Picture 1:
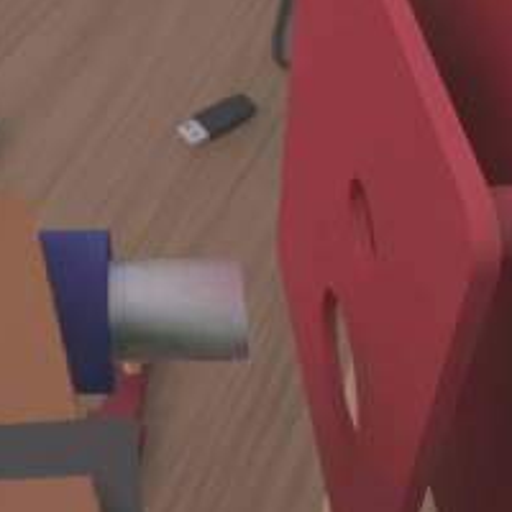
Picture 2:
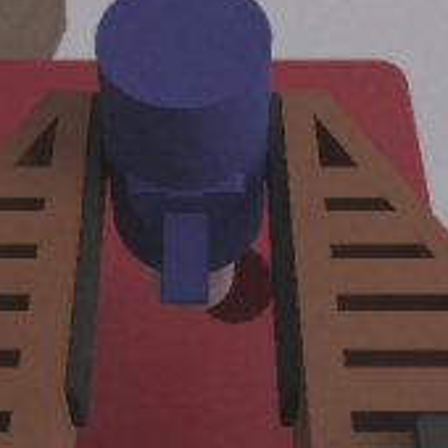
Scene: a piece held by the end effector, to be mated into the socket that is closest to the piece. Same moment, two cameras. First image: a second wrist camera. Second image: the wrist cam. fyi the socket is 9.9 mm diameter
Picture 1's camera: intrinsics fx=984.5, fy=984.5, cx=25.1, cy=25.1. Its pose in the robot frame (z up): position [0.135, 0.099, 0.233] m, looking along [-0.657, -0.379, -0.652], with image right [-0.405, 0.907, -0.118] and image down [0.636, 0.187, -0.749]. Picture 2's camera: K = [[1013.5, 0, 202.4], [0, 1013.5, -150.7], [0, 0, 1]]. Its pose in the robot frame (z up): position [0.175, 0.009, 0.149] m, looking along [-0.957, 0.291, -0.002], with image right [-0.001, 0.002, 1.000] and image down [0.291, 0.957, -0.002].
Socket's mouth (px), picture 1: (361, 229)
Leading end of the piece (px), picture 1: (243, 308)
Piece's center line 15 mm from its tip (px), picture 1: (89, 310)
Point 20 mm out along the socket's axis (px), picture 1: (151, 241)
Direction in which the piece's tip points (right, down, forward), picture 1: [0.99, -0.05, -0.13]
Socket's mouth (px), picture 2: (234, 282)
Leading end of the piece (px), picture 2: (190, 272)
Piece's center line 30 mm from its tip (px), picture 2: (185, 97)
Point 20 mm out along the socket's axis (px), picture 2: (237, 192)
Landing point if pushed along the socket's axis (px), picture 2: (191, 321)
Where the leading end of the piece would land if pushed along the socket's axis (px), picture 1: (367, 301)

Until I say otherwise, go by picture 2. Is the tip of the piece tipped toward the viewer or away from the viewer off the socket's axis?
Toward

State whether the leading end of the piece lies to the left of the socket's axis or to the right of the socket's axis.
Left

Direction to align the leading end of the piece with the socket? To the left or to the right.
Right

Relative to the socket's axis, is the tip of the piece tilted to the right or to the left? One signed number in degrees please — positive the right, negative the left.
0.4

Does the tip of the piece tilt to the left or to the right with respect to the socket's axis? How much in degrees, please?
Right, 0.4°

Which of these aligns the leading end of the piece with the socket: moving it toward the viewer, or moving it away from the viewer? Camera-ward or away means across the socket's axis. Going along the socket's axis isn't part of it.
Away

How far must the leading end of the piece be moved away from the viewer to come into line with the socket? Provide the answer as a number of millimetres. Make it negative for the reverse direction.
5

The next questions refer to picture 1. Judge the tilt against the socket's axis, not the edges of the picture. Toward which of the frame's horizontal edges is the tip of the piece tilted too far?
Toward the bottom edge

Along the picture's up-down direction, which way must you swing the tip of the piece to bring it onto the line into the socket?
Upward

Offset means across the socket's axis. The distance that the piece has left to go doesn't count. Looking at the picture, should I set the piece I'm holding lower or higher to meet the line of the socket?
higher

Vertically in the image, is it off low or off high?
Low
